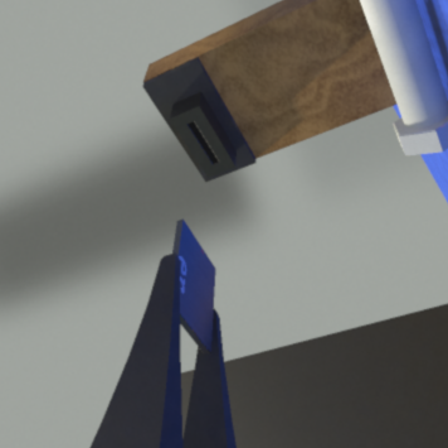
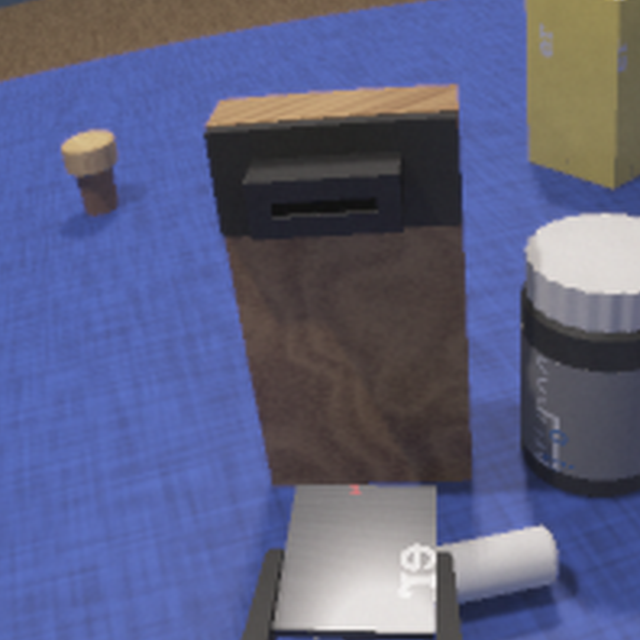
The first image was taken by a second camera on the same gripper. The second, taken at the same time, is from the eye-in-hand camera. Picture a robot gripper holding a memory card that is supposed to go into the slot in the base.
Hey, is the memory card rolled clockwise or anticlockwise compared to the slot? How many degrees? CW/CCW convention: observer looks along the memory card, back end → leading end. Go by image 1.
Clockwise, 3°

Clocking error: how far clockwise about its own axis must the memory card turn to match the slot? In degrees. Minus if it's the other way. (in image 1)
-3

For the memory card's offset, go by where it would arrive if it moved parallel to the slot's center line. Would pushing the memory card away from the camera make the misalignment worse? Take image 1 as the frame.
No

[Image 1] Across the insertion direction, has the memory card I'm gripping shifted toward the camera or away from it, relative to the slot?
It has shifted toward the camera.
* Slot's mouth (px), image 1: (203, 143)
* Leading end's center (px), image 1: (197, 245)
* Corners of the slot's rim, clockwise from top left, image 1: (187, 124), (193, 121), (219, 162), (213, 164)
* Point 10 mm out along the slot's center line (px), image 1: (202, 155)
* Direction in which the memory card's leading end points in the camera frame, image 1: [0.03, -0.62, 0.79]
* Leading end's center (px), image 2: (366, 489)
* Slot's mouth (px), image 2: (323, 208)
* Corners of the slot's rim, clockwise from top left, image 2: (270, 204), (375, 198), (376, 211), (272, 217)
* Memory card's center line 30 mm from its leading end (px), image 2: (354, 625)
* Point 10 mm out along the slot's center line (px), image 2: (319, 227)
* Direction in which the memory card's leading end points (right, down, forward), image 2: [0.02, -0.58, 0.81]
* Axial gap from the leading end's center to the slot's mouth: 85.1 mm
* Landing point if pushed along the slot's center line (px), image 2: (386, 249)
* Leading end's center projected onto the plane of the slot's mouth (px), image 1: (212, 110)

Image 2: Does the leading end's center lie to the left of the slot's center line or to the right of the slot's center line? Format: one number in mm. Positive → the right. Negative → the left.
16.6

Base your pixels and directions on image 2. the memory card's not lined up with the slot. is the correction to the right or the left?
to the left
